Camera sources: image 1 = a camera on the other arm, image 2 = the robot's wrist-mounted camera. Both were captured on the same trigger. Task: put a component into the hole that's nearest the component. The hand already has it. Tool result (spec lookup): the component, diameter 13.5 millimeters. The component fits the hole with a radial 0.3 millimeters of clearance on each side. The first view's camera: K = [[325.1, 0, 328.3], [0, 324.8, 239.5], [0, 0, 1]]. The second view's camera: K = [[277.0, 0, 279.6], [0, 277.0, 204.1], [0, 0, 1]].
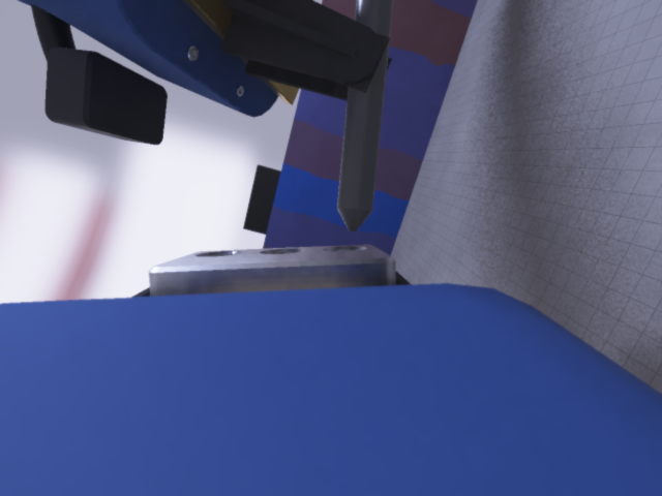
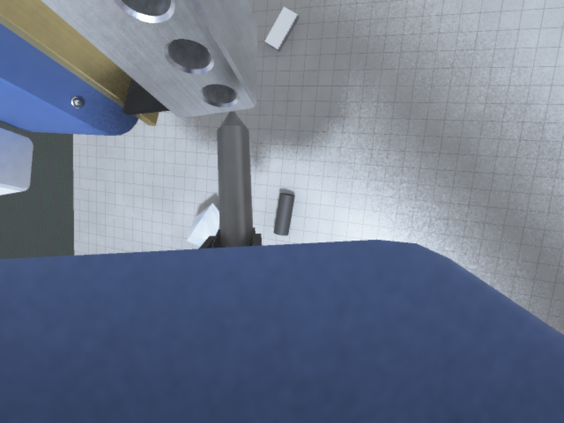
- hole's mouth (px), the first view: (344, 248)
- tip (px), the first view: (352, 231)
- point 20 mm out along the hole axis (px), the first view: (342, 194)
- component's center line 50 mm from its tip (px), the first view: (365, 97)
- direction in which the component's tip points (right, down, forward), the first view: [-0.09, 0.99, 0.06]
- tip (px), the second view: (232, 112)
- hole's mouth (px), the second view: (219, 96)
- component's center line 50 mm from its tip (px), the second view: (236, 230)
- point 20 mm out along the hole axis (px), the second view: (217, 140)
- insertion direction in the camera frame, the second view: [0.00, -0.98, 0.21]
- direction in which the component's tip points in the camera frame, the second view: [-0.05, -0.99, 0.09]
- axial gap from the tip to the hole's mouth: 6.2 mm
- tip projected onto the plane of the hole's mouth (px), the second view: (232, 99)
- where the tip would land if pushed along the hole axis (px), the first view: (353, 247)
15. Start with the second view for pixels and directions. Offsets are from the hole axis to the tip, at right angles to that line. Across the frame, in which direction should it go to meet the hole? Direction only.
left
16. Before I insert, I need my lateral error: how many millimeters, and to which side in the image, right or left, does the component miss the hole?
5.6 mm, right
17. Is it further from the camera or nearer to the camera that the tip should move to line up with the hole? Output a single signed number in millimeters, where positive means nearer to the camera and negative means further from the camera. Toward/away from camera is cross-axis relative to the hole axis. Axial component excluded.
+1.3
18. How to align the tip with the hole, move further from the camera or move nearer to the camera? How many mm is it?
nearer, 1.3 mm
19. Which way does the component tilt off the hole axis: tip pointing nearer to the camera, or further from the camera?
nearer
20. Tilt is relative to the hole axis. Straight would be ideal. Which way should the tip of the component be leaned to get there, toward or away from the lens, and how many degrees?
Away from the lens, 6°
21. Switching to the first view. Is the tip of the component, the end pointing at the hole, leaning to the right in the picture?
No
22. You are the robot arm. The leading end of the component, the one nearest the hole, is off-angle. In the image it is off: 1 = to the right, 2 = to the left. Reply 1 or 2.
2
